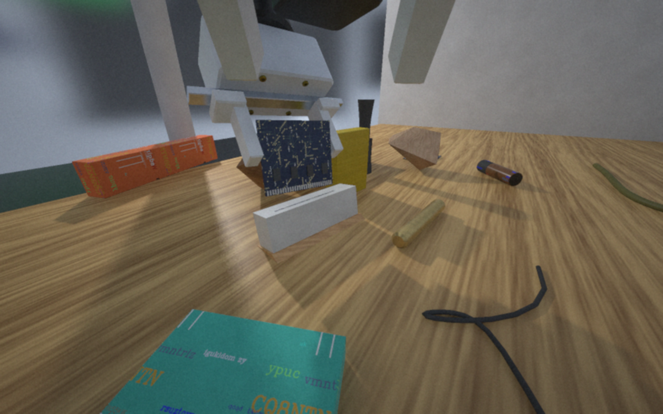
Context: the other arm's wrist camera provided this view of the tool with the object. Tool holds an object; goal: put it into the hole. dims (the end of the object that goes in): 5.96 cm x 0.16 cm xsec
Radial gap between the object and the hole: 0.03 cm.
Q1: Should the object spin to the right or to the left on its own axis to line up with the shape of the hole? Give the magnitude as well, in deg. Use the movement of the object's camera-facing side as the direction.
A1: right, 5°
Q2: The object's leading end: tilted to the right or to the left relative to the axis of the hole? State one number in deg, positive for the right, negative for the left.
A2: -4
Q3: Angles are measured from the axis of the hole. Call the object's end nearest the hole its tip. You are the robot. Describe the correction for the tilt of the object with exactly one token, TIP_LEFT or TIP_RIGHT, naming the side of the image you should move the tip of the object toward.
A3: TIP_RIGHT
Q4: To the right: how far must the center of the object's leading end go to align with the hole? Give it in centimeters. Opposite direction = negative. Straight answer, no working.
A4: 0.30
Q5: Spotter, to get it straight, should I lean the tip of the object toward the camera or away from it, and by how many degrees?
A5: Away from the camera, 3°
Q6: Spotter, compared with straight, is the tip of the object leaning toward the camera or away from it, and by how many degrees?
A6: Toward the camera, 3°
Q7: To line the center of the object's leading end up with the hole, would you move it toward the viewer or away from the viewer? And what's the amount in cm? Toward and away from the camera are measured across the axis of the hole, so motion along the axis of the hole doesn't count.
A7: Unclear from this view: somewhere between 0.30 cm away and 1.60 cm away. I'd look again from closer, or from another side.
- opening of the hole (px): (307, 199)
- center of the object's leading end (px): (302, 189)
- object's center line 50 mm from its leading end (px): (296, 121)
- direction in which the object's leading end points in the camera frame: [0.05, 0.96, 0.27]
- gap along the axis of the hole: 1.03 cm
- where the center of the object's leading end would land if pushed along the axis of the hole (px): (304, 202)
